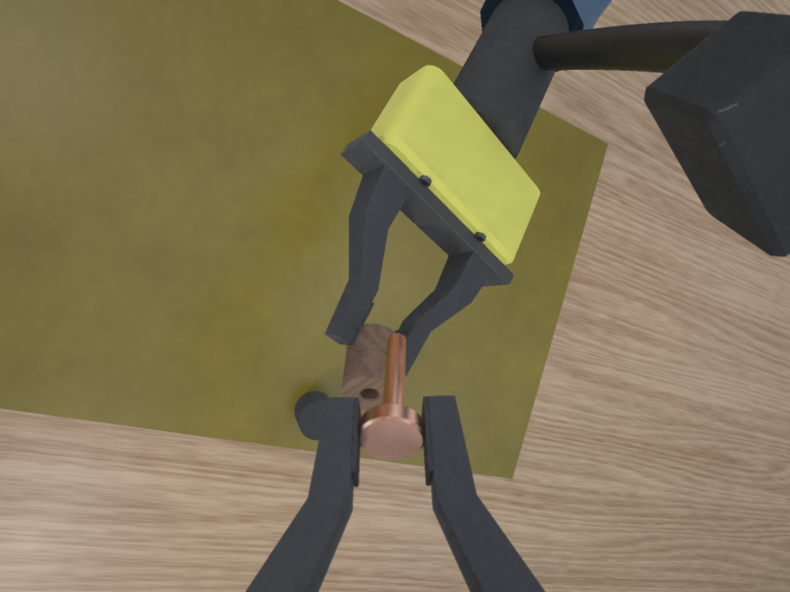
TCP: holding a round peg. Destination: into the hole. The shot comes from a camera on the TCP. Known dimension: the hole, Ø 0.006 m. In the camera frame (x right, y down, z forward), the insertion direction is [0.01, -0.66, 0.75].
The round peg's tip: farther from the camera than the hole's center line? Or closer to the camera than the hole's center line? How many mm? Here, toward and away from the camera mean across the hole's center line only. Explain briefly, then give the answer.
Tip at (396, 340), hole at (369, 395)
Gap along the axis ≈ 1.8 mm
Pushed straight in, it lands at (396, 335)
Its miss has a component of 60.1 px closer to the camera
Scale that way ≈ 2.13 px/mm
Offset = 60.1 / 2.13 = 28.2 mm
Answer: 28.2 mm closer
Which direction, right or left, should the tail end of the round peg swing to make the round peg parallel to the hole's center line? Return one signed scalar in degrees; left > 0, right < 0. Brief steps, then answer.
Tip at (396, 340)
30 mm back along its center line: (391, 427)
If it were straight, that would be at (395, 437)
The difference has a component of 4.7 px left
At about 4.43 px/mm, that's 4.7 / 4.43 = 1.1 mm
Its tail end leans asin(1.1 / 30) = 2° that way, so its tip points right
Answer: -2
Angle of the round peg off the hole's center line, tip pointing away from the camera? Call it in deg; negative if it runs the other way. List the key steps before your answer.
If it were straight, the round peg would be seen about 47° from end-on
It's seen about 40° from end-on
Its tail end leans 47 - 40 = 7° closer to the camera, so its tip points farther from the camera
Answer: 7
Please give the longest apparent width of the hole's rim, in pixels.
19
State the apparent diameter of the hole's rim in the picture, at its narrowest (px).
11
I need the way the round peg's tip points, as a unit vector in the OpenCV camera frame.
[0.04, -0.57, 0.82]
